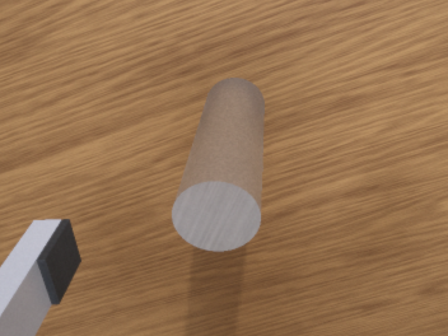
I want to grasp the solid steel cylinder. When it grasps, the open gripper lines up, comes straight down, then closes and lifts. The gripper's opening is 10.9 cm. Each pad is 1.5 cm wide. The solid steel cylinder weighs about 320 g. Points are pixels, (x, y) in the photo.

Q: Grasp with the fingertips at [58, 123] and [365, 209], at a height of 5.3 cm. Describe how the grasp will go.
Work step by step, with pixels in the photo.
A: Way in: clear.
The fingers overlap it by 2.4 cm from their tips.
Width at the pads: 2.5 cm
Once gripped, the pads press on it head-on.
Weight: about 320 g
Center of mass: [228, 149], 0.0 cm horizontally from the middle of where it's gripped
The pads can hold that.
Answer: It's held firmly, and lifts cleanly.
